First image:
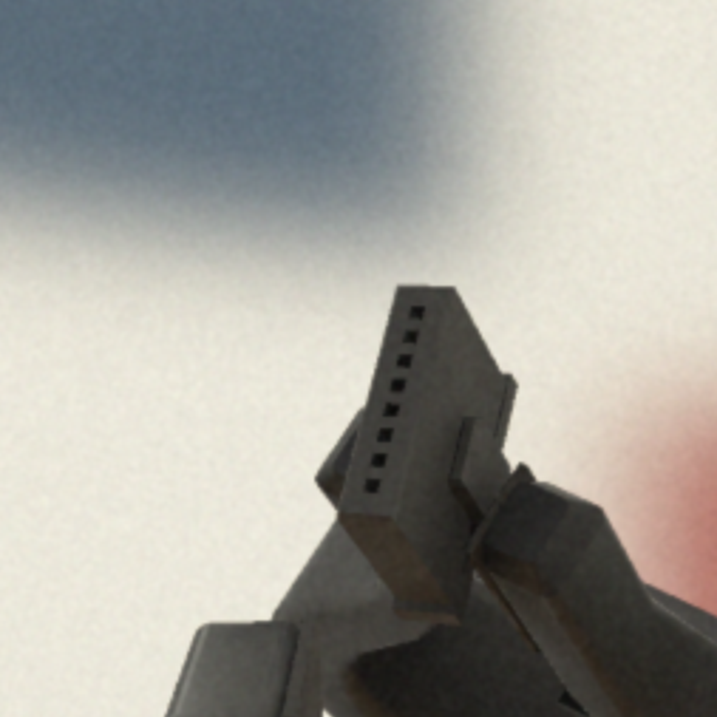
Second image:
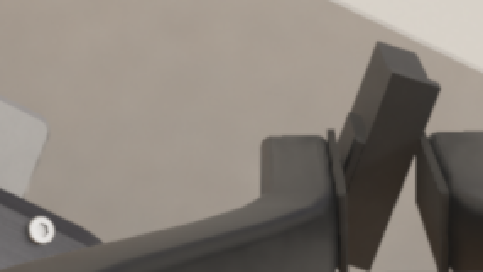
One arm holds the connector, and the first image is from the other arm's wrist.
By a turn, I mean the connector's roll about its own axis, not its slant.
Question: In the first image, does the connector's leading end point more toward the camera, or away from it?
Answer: toward

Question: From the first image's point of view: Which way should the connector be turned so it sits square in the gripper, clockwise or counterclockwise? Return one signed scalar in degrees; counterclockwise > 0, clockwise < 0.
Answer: -21
